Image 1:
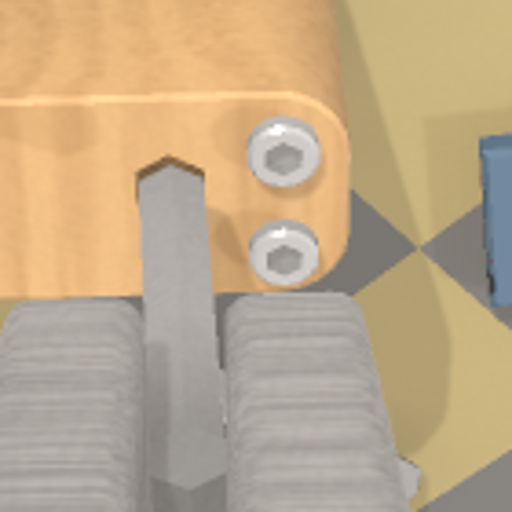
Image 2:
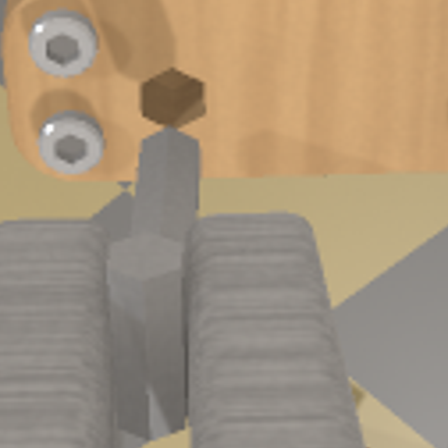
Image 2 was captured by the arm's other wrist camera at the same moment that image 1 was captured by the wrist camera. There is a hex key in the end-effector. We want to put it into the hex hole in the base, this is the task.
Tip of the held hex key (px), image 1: [171, 192]
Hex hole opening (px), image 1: [170, 188]
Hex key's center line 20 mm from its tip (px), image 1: [182, 362]
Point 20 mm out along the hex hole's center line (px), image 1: [167, 344]
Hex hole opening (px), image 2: [172, 99]
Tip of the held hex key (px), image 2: [171, 153]
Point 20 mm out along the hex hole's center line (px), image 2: [173, 232]
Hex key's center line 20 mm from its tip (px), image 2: [159, 285]
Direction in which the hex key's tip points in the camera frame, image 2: [0.04, -0.60, 0.80]
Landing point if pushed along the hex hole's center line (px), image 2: [170, 125]
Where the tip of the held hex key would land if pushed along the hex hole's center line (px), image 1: [172, 160]

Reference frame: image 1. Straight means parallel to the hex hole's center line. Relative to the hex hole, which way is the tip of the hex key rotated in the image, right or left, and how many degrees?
Left, 2.8 degrees

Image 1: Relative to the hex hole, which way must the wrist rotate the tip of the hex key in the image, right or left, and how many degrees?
Right, 2.8 degrees

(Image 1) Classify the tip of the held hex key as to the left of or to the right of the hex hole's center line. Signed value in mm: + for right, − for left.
0.1

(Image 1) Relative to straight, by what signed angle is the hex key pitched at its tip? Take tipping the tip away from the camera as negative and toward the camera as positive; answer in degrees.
+2.1°

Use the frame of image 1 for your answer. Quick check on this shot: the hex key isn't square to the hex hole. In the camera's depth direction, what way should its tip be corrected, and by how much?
Away from the camera, 2.1°

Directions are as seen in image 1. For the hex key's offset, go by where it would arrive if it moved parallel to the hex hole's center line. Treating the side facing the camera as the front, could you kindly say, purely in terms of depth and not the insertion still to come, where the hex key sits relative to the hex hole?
In front of it

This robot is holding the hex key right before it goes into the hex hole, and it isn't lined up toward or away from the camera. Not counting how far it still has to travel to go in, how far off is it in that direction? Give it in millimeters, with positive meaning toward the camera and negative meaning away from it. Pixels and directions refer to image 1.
+2.7 mm
